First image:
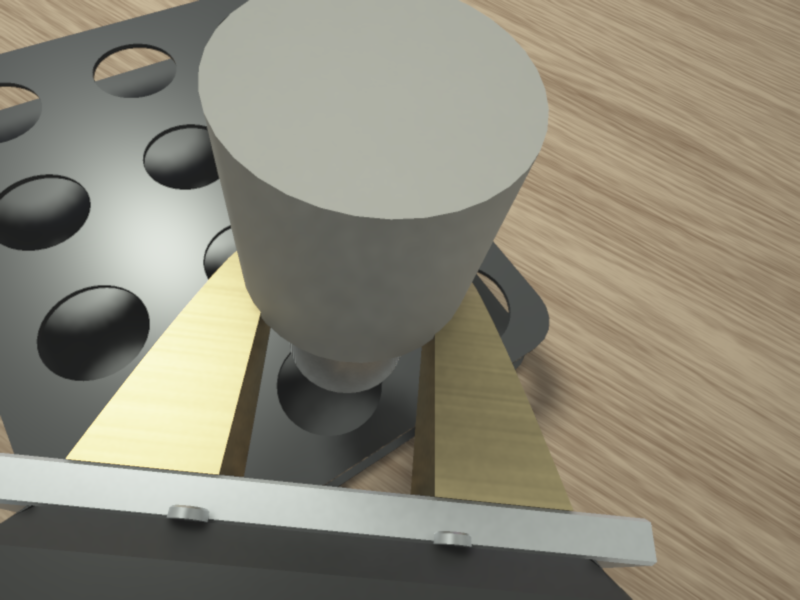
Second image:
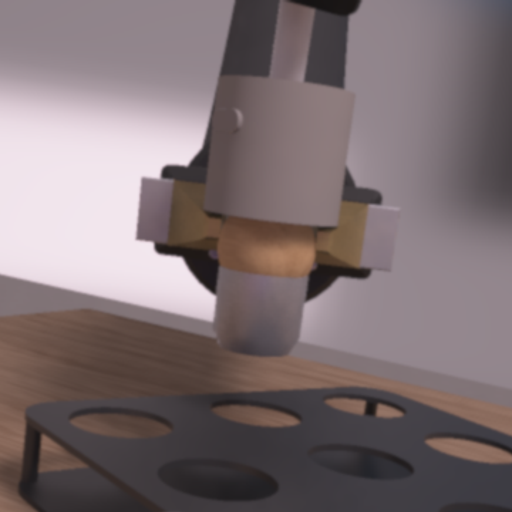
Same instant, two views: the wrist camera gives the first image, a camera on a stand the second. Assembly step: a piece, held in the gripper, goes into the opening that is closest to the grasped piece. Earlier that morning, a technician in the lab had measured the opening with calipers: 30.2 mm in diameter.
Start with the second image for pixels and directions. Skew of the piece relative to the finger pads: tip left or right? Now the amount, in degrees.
0°
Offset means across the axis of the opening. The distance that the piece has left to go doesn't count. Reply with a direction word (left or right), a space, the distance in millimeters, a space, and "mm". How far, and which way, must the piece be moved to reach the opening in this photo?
right 3 mm
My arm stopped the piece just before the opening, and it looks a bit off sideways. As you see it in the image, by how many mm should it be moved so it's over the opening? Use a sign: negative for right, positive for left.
-3 mm
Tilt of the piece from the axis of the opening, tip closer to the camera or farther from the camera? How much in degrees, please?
farther, 1°
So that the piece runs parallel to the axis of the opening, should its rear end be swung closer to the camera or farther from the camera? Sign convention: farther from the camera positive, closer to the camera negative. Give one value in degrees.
1
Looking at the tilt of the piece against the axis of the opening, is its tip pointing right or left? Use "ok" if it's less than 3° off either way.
ok
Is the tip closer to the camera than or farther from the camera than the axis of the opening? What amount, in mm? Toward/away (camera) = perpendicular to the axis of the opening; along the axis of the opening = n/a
closer, 3 mm
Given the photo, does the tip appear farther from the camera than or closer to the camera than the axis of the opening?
closer
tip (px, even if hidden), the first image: [345, 347]
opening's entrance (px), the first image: [330, 383]
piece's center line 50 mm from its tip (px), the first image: [360, 230]
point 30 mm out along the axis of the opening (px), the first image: [331, 342]
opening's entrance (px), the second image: [255, 412]
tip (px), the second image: [254, 348]
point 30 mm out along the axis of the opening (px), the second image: [268, 321]
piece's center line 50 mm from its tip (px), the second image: [274, 188]
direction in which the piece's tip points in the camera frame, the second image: [-0.12, 0.97, 0.20]
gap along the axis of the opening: 21 mm
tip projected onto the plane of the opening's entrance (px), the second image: [245, 413]
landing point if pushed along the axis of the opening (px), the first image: [343, 375]
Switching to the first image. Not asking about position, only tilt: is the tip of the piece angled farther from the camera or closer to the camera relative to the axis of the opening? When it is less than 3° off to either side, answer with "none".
none
